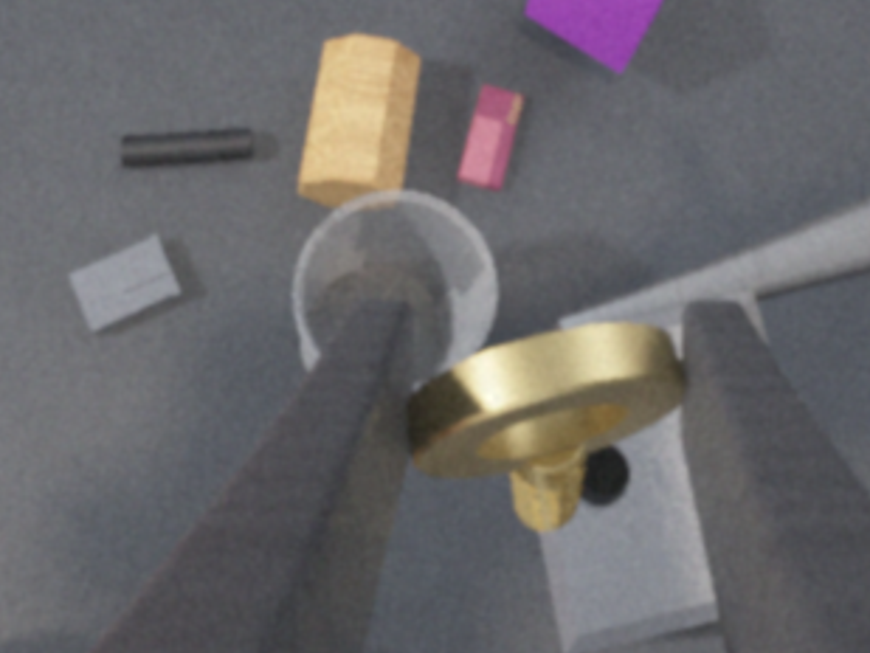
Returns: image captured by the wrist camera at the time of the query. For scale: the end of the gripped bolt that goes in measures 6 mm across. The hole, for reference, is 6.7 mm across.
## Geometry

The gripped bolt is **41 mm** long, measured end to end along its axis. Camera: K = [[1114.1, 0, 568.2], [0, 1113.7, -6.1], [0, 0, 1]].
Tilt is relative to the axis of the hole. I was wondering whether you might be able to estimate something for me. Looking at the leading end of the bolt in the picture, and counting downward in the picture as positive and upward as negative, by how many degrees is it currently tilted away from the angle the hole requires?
+14°
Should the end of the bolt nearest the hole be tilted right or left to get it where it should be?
right
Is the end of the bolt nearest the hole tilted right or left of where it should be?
left
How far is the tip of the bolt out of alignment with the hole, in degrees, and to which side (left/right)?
5 degrees, left
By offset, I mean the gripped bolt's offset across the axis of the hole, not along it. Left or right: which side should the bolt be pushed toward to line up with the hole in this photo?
right
